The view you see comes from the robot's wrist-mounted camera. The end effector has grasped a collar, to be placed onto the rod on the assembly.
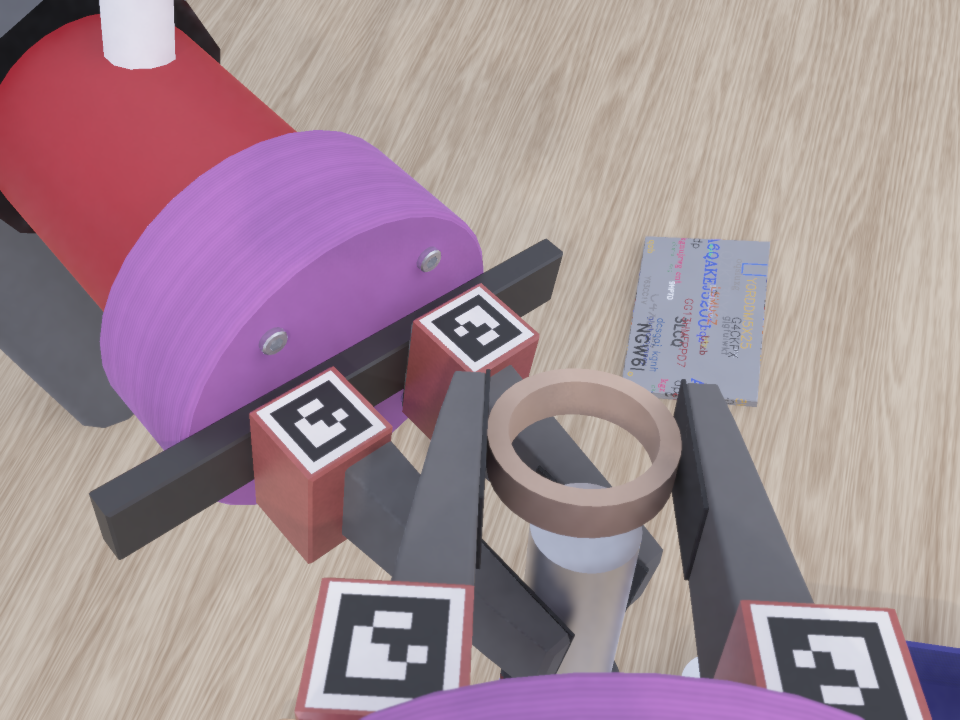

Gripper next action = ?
Tilt the collar's tail end 2° toward the viewer, pivoting on its leading end. Shift the collar 2.4 mm to the right and 6.7 mm toward the viewer. Then slide it straight on.
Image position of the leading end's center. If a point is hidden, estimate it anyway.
(579, 465)
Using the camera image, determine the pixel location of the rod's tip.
(585, 526)
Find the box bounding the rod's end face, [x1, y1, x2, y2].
[530, 483, 642, 573]
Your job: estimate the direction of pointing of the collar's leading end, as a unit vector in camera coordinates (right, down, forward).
[-0.03, 0.76, 0.65]
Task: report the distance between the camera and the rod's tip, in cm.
14.8 cm
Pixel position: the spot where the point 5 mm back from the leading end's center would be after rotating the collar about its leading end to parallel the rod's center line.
(582, 443)
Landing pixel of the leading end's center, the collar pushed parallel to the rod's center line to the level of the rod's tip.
(575, 489)
